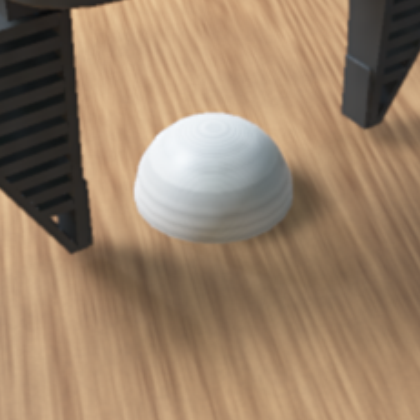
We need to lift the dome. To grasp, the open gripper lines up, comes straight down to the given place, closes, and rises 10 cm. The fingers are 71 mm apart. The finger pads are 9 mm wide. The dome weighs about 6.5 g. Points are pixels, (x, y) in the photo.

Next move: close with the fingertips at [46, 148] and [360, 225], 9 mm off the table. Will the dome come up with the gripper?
No
